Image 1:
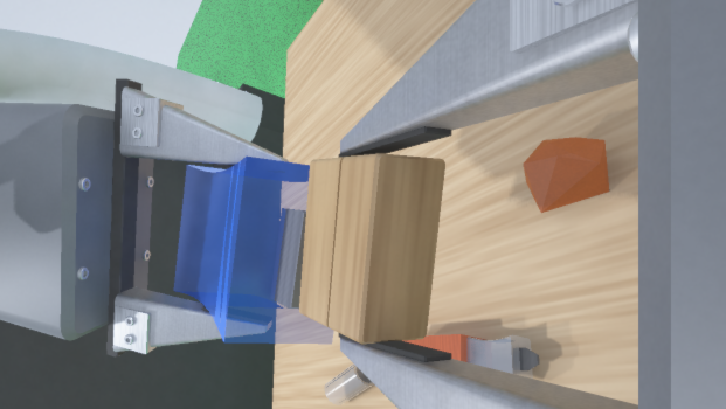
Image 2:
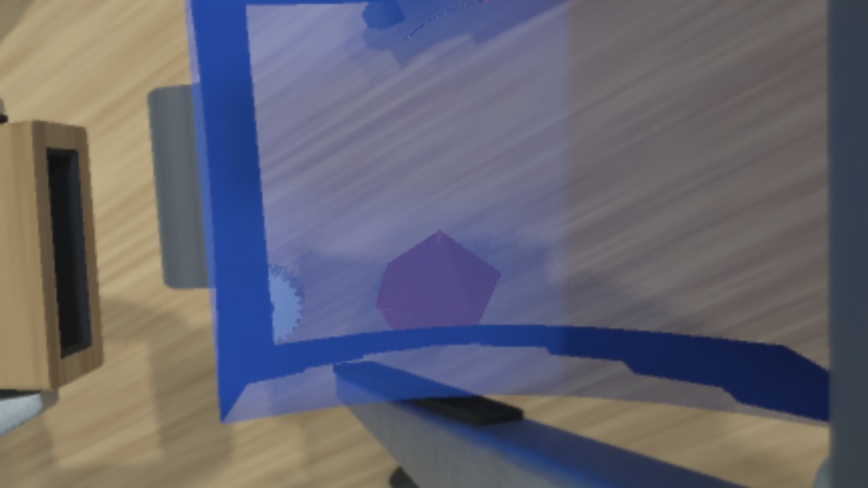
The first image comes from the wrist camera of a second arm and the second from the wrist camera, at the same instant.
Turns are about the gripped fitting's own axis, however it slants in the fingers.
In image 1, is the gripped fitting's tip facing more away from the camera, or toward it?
toward
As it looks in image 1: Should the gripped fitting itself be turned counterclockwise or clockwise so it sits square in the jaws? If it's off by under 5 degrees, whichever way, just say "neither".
neither
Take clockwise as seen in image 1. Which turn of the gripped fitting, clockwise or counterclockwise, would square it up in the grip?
counterclockwise
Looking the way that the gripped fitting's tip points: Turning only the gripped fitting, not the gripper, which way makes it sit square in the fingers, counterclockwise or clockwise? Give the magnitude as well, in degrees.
3 degrees clockwise
